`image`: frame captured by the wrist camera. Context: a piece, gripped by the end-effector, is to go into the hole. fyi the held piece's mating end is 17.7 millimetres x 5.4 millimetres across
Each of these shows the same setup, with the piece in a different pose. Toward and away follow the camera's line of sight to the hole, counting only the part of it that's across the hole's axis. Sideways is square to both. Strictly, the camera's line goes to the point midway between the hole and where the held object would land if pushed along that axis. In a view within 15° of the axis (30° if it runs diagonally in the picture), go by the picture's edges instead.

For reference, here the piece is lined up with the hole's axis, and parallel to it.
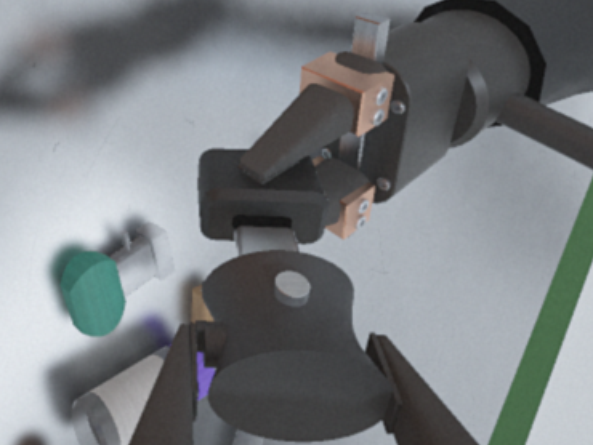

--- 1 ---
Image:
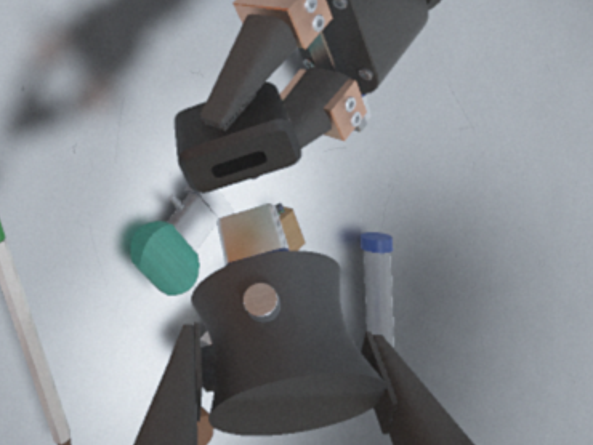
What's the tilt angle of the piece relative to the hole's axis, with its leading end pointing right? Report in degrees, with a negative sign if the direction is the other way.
-1.7
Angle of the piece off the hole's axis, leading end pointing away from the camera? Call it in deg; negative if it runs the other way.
-7.1
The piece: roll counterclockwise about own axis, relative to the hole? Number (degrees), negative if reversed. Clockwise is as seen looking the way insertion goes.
-1.5
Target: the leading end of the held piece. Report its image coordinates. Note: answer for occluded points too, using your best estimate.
(245, 215)

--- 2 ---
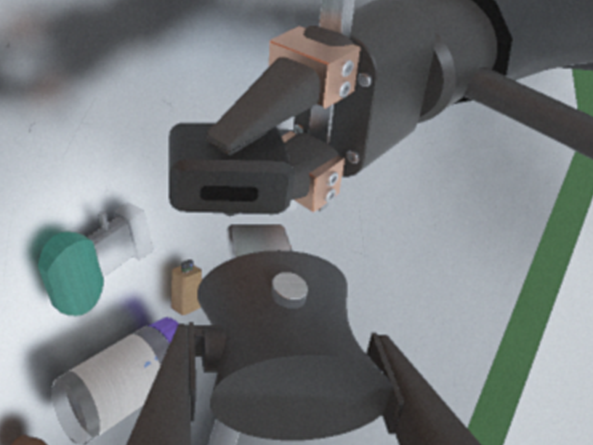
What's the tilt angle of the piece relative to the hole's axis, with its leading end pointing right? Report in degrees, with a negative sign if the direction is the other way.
-2.1
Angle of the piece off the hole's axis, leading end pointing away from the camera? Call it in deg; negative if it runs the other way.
-2.1
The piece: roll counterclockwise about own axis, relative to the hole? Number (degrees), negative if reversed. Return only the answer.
0.0
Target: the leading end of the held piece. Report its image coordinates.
(255, 230)

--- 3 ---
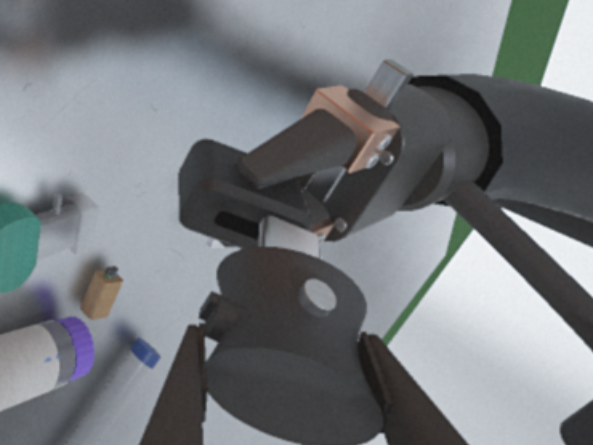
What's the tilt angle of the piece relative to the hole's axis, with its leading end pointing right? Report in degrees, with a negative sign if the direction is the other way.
11.1
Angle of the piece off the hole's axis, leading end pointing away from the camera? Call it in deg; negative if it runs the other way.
-1.1
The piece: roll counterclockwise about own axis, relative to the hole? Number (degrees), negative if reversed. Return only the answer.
2.6
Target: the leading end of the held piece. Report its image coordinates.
(289, 230)

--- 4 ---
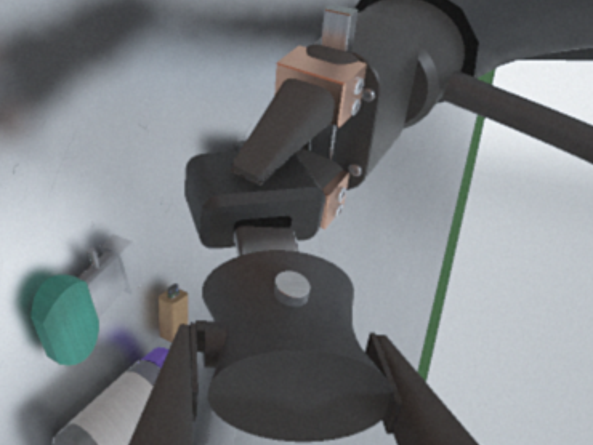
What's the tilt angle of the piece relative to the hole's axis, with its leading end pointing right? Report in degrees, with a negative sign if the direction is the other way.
10.2
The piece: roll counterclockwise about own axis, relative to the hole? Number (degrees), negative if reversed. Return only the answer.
0.0
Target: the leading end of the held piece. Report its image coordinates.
(264, 234)

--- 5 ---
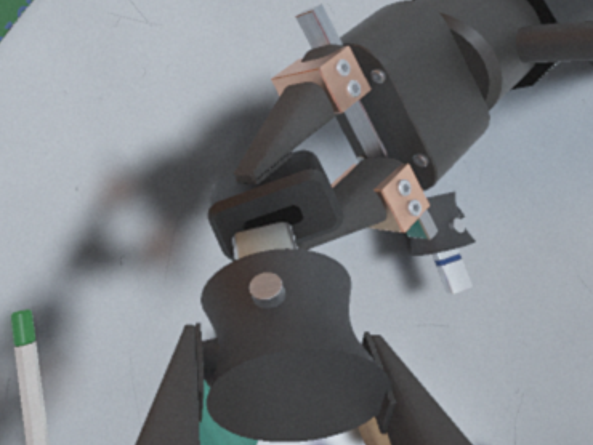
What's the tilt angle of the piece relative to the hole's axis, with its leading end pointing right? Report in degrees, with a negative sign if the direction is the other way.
-4.4
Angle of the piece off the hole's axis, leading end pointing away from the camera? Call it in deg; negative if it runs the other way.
-18.6
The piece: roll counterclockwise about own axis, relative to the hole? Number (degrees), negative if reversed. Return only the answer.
-6.0
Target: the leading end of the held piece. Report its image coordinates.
(261, 233)

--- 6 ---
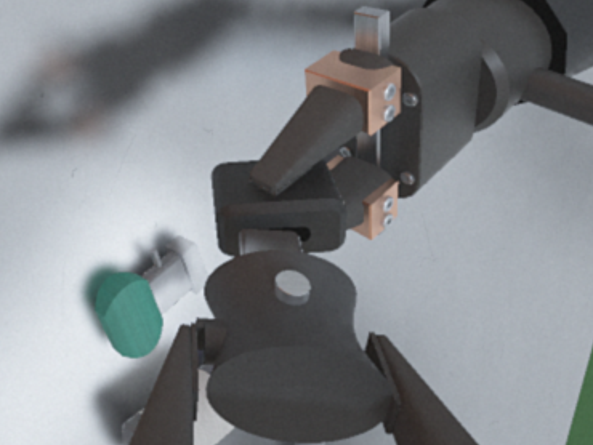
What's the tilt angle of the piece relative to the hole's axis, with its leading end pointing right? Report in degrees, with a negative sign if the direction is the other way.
1.4
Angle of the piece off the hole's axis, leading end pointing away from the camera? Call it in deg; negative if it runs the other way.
2.1
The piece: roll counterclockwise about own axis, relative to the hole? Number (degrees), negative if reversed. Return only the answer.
-7.4
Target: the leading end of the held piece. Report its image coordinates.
(268, 236)

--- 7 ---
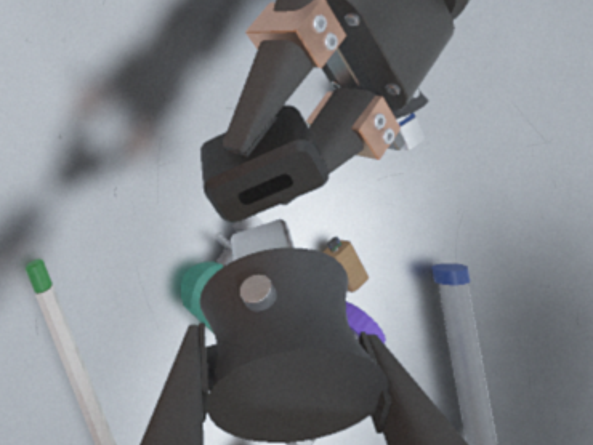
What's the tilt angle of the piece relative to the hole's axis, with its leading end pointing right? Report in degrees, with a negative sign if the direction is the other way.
0.0
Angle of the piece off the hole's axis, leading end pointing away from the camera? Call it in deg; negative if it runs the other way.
0.0
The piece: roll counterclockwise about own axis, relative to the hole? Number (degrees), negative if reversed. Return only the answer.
-3.7
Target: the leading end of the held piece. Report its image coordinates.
(259, 232)
